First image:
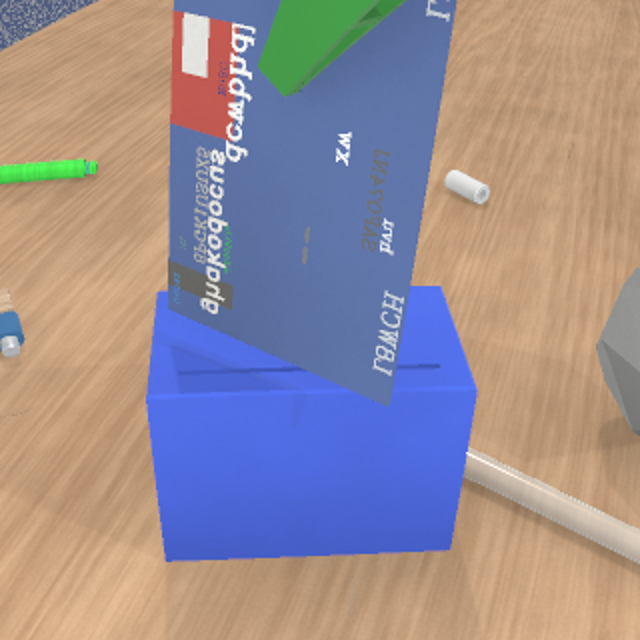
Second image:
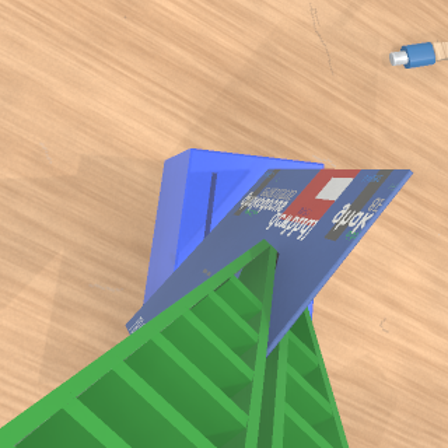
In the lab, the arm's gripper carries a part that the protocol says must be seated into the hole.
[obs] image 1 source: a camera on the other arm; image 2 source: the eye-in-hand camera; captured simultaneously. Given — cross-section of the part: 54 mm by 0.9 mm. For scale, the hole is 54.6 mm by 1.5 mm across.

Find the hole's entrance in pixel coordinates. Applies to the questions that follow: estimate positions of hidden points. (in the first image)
(310, 368)

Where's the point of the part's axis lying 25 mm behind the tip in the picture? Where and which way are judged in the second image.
(223, 253)

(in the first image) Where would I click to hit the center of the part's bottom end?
(272, 354)

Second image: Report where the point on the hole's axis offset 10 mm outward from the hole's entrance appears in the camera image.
(210, 275)

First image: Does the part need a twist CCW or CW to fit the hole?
It needs a 37° twist CCW.

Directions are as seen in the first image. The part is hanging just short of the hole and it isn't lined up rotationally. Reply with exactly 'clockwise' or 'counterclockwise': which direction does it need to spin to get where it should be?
counterclockwise

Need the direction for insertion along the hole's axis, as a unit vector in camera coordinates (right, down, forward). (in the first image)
[-0.02, 0.72, 0.69]

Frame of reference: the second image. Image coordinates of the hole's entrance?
(202, 272)

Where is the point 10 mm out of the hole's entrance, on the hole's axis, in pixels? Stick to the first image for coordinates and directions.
(311, 328)

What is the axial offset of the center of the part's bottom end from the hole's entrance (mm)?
5.4 mm

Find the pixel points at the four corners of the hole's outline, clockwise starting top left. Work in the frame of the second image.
(211, 175), (217, 175), (191, 378), (185, 378)

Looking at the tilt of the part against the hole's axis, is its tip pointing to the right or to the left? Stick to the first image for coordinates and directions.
left

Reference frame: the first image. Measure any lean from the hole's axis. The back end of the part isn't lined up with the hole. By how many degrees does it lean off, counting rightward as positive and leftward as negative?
+4°

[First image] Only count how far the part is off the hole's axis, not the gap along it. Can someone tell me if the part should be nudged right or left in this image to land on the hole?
It should be nudged right.

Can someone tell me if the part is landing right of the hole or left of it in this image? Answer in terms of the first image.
It's landing left of it.

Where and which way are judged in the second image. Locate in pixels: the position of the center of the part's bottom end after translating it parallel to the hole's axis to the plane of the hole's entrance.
(198, 242)

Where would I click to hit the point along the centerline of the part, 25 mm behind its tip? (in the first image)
(281, 244)

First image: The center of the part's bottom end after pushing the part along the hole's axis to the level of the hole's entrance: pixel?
(272, 376)

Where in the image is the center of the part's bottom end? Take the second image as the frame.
(202, 243)

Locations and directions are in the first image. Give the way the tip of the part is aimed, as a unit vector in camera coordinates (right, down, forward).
[-0.09, 0.73, 0.68]

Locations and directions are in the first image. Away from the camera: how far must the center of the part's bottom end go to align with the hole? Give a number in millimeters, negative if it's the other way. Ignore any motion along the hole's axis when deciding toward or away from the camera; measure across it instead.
2.7

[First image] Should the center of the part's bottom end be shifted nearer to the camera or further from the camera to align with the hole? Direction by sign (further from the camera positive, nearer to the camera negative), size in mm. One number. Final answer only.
2.7

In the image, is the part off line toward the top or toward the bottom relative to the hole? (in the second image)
Toward the top

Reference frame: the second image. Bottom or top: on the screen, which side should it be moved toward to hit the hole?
bottom

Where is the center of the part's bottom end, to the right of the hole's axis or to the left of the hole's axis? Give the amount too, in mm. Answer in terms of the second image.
left, 1.6 mm
